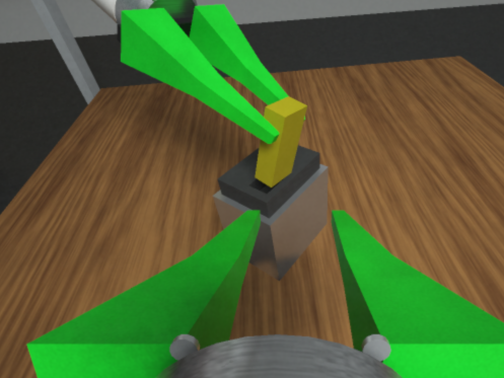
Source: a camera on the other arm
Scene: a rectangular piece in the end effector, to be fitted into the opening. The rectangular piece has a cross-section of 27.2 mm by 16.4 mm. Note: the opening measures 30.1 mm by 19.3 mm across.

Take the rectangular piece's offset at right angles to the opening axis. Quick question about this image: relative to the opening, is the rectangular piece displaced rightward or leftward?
It's displaced rightward.
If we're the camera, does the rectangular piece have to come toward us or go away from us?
away from us
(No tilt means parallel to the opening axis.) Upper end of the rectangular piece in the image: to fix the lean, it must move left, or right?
left
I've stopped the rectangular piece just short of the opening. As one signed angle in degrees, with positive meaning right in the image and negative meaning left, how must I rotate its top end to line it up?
-14°
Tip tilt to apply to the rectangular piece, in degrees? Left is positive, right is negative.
-14°
